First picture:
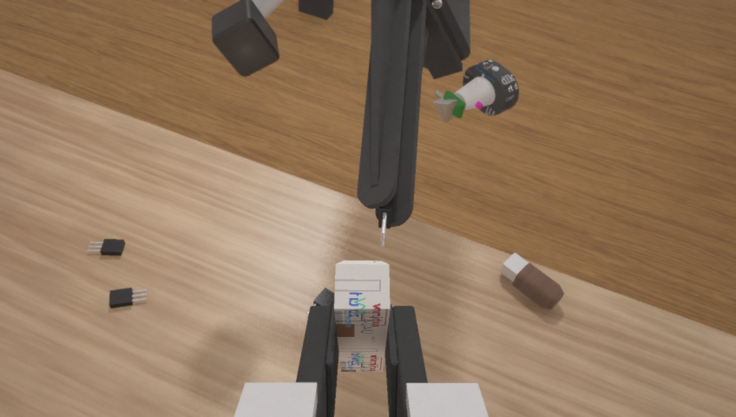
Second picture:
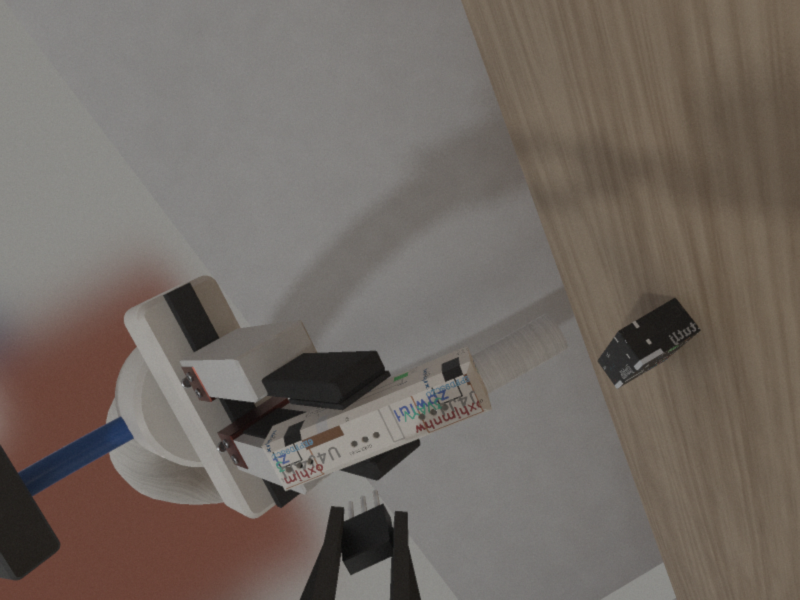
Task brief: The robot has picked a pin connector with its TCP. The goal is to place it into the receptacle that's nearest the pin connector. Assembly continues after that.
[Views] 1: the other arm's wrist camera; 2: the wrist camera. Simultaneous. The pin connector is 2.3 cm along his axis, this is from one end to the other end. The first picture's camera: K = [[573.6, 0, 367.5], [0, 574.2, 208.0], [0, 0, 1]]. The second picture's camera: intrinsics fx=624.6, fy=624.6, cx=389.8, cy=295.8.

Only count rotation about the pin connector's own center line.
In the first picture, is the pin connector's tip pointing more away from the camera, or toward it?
Toward
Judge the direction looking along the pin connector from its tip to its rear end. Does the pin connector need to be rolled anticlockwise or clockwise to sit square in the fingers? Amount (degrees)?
Anticlockwise, 28 degrees
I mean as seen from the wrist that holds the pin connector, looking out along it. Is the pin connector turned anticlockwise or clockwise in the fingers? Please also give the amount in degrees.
Anticlockwise, 28 degrees
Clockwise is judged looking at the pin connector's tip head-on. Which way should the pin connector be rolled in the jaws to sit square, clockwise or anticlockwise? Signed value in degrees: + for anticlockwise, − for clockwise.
28
